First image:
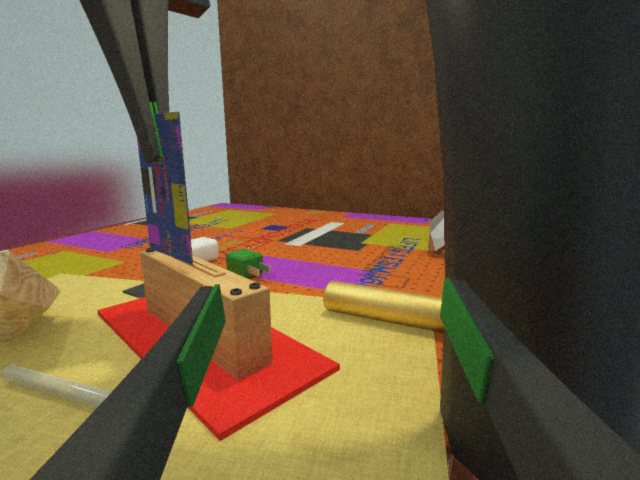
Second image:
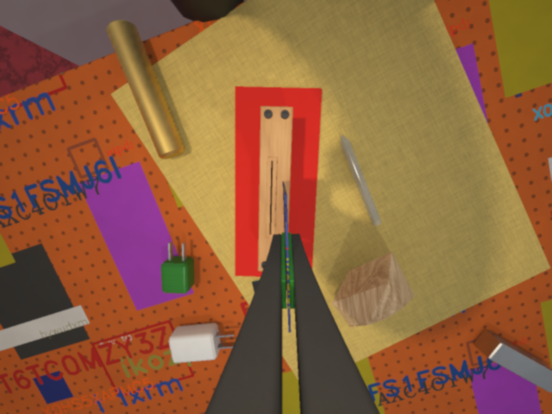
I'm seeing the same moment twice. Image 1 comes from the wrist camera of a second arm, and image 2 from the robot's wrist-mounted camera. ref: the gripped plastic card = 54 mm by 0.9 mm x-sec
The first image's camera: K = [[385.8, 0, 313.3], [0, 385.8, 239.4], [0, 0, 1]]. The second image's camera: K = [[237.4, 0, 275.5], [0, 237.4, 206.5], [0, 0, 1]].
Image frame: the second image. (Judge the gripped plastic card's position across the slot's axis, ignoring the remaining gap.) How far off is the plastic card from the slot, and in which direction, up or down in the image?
14 mm down
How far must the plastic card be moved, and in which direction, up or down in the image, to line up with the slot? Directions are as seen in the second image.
14 mm up
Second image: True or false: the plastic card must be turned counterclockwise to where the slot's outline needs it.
False
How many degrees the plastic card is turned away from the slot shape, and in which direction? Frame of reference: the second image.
4° counterclockwise
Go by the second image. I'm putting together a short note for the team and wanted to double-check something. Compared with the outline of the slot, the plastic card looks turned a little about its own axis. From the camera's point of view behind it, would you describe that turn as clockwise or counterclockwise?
Counterclockwise
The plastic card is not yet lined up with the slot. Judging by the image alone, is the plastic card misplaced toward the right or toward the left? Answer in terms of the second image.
Toward the right
